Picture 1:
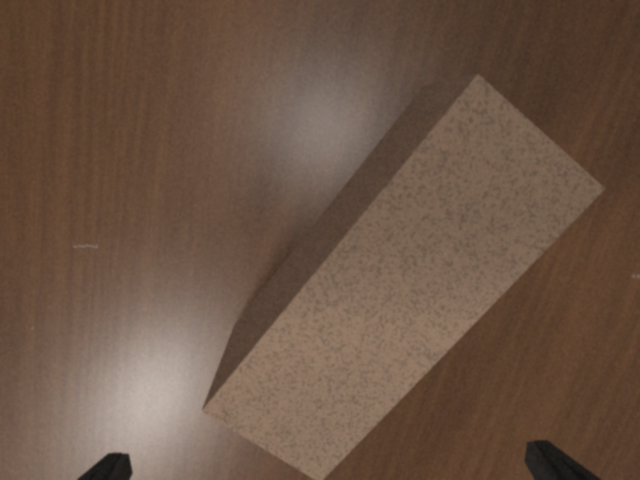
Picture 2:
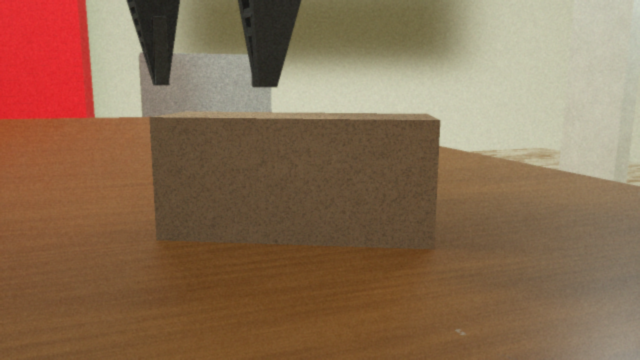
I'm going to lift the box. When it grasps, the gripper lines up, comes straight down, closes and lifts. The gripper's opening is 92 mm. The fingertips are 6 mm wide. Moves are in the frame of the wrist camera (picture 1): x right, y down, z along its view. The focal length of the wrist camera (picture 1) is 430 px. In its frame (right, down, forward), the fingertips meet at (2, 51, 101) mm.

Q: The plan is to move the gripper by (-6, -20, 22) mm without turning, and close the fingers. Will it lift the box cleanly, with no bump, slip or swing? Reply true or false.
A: true
